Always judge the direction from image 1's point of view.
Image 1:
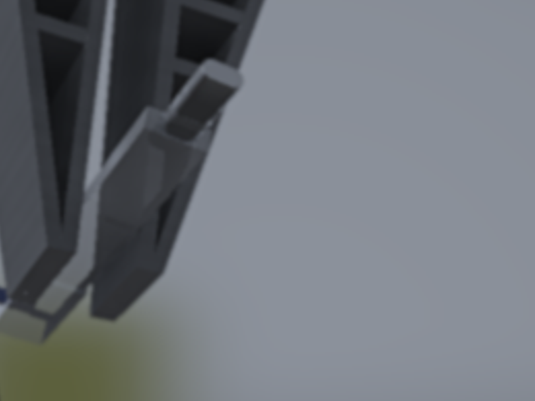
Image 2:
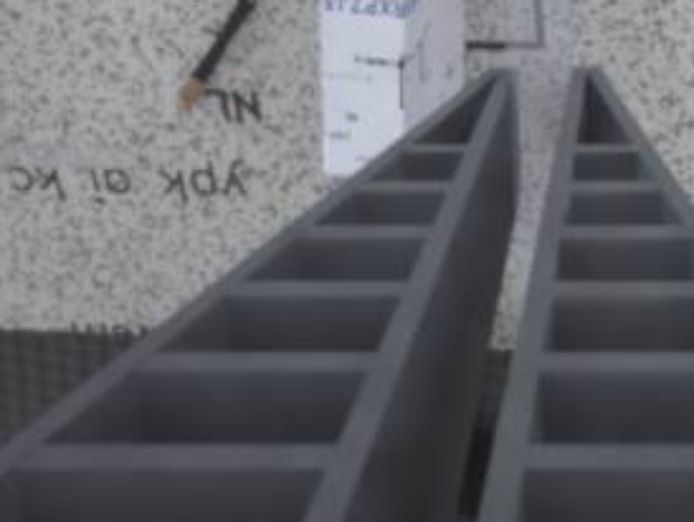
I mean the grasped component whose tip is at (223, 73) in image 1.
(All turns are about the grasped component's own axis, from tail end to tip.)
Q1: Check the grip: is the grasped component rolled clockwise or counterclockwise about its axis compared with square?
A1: clockwise
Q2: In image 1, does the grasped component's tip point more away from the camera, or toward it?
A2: toward
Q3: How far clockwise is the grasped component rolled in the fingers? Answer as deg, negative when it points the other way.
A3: 6
